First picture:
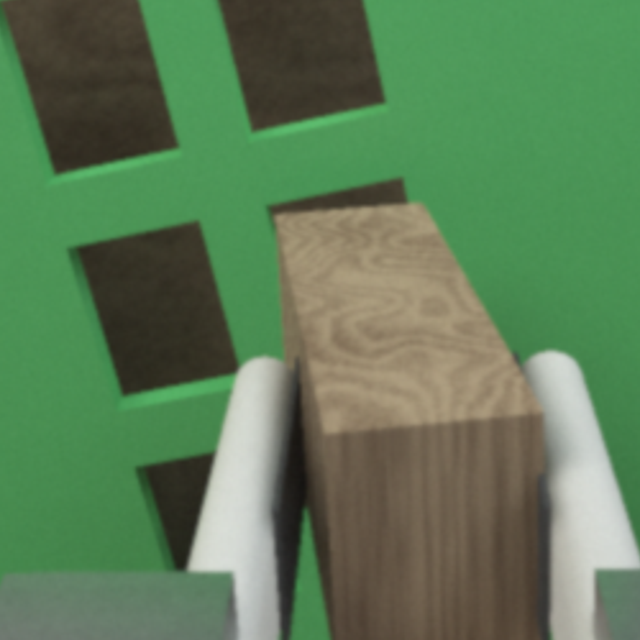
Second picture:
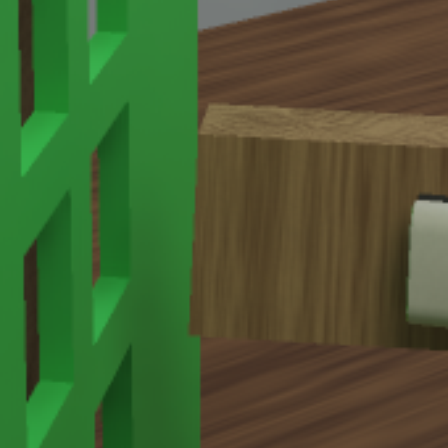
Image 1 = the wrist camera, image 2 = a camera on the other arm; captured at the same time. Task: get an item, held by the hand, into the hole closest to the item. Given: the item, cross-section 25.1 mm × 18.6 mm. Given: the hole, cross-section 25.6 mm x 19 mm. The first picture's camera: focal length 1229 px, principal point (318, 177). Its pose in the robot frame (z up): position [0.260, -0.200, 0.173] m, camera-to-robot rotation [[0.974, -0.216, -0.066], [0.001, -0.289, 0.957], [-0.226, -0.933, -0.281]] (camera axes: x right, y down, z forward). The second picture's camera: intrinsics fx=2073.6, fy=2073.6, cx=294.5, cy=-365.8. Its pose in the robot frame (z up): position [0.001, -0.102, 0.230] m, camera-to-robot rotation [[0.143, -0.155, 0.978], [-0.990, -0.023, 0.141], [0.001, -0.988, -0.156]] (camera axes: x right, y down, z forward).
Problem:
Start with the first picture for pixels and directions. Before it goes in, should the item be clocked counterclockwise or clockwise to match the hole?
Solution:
counterclockwise
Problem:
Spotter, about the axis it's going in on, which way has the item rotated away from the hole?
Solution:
Clockwise
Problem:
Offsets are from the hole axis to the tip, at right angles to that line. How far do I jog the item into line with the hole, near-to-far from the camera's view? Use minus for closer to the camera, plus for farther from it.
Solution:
+1 mm
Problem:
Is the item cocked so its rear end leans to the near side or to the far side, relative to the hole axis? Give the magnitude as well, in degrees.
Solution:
1° to the far side
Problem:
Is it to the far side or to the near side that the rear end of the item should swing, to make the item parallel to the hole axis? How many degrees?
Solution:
1° to the near side
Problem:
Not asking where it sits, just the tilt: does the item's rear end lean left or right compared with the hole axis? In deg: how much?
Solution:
8° right
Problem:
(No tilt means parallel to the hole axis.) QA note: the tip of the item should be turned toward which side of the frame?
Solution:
Right
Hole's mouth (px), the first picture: (354, 277)
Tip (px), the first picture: (353, 301)
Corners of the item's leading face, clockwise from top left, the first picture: (275, 215), (422, 203), (426, 382), (286, 395)
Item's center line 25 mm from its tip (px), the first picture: (384, 392)
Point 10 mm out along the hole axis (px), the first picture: (354, 306)
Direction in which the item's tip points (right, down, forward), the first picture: [-0.11, -0.30, 0.95]
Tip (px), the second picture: (199, 215)
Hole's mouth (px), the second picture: (111, 219)
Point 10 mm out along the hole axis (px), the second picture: (186, 225)
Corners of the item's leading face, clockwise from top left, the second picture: (209, 103), (200, 291), (188, 335), (198, 134)
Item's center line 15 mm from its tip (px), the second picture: (314, 222)
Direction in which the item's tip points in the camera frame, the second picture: [-1.00, -0.05, 0.03]
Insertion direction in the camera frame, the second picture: [-0.99, -0.03, 0.17]
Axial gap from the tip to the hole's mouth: 12 mm
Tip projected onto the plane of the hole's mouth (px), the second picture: (111, 208)
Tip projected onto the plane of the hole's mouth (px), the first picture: (353, 267)
